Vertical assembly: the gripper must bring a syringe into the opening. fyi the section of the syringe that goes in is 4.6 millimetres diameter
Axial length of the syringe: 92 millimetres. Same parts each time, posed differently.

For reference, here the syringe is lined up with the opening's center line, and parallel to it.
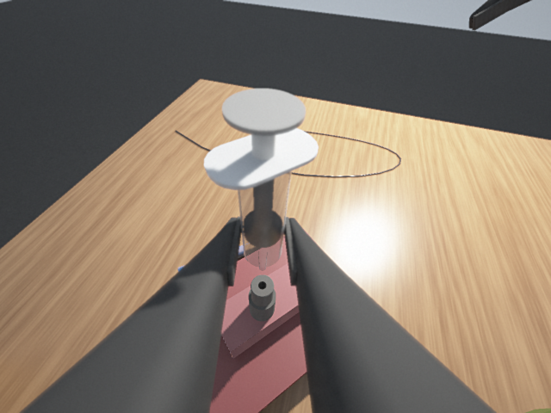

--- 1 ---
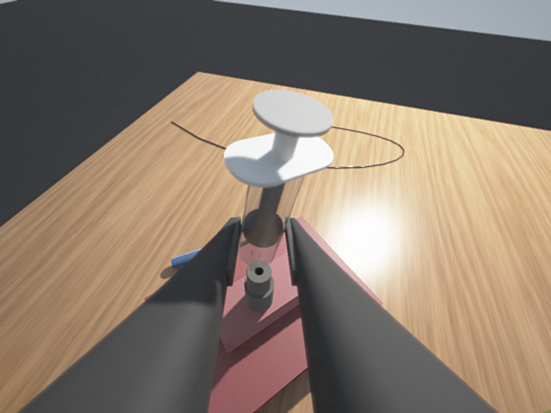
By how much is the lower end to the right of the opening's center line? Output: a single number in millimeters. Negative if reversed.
-4
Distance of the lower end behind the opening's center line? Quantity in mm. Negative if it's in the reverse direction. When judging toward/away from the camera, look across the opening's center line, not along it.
-1
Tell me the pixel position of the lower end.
[252, 267]
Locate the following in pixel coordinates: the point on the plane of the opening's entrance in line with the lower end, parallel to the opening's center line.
[252, 272]

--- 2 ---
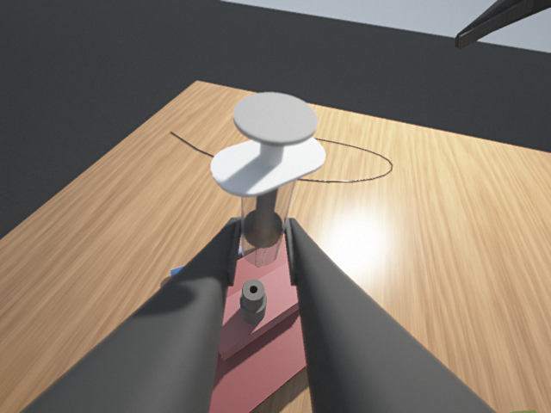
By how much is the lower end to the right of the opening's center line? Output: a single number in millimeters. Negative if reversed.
2
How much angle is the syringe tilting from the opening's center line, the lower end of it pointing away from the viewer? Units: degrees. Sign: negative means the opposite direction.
3.3
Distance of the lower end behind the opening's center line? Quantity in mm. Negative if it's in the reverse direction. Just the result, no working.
2
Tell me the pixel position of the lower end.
[258, 264]
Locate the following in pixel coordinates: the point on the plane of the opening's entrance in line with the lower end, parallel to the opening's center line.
[257, 286]

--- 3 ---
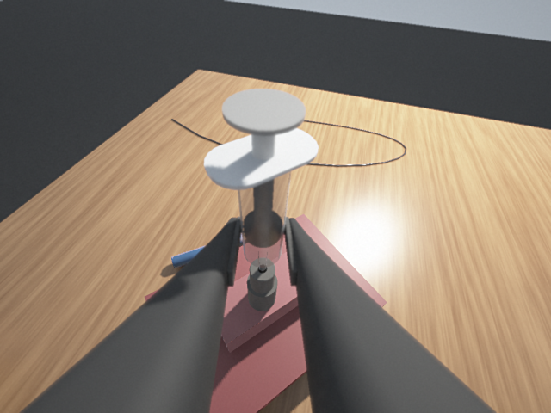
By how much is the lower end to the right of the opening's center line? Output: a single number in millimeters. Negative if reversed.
0
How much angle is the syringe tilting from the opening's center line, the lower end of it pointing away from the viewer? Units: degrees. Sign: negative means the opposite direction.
0.3
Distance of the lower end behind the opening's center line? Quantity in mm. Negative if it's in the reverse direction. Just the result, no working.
0
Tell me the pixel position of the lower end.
[262, 267]
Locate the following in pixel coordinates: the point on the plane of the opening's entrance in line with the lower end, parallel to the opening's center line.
[262, 268]

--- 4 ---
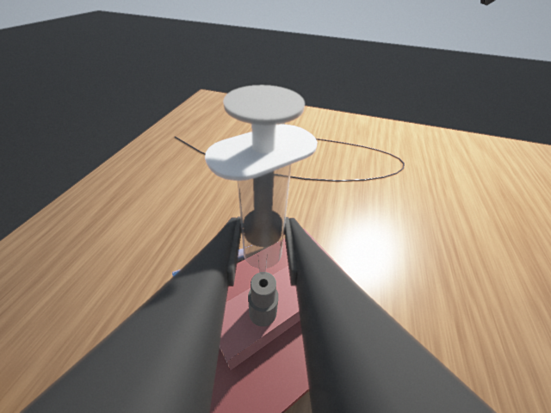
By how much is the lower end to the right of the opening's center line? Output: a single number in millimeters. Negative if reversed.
-1
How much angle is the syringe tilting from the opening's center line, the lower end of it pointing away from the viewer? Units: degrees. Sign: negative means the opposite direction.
0.0
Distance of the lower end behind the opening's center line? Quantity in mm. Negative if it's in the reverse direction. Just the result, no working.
3
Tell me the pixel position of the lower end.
[262, 271]
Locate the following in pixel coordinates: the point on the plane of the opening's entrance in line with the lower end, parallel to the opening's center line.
[262, 278]

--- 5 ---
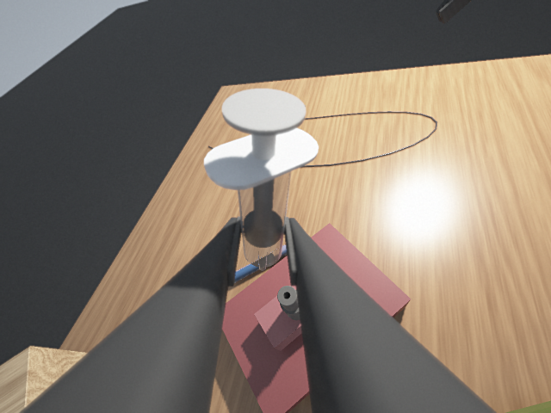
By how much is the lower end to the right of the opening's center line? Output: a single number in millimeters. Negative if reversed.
-2
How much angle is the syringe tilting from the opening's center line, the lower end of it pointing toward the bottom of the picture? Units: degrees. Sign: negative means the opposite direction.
5.8
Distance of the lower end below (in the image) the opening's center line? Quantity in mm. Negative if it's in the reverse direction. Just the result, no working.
0
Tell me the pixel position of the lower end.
[262, 267]
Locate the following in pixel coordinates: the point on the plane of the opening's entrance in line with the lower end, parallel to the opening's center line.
[284, 296]

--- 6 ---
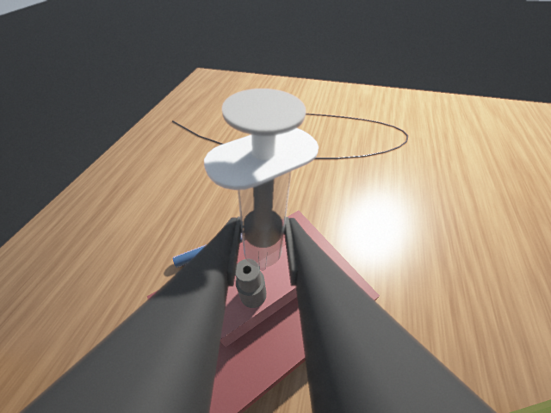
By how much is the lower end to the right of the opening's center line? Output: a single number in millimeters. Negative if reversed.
9
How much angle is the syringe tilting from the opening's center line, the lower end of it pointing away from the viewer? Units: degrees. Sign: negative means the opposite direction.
-0.8
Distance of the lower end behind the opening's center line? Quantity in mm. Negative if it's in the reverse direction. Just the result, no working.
-5
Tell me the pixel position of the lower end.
[262, 267]
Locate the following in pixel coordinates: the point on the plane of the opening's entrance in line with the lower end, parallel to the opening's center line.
[263, 273]

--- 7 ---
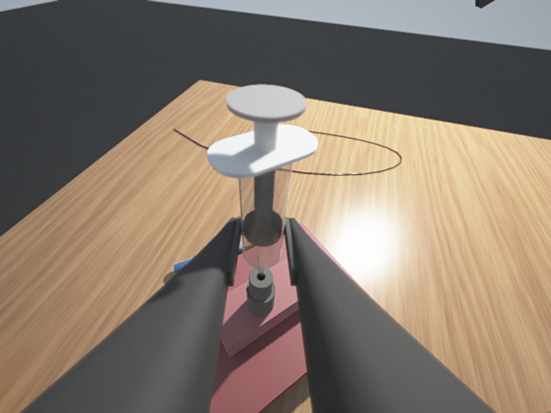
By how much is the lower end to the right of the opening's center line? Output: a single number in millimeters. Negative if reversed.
0
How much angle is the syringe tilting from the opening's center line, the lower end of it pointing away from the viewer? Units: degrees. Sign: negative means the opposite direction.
-3.0
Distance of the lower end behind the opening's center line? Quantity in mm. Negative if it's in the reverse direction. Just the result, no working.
-3
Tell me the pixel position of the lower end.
[261, 272]
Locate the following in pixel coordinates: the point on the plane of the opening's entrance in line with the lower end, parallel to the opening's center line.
[261, 282]
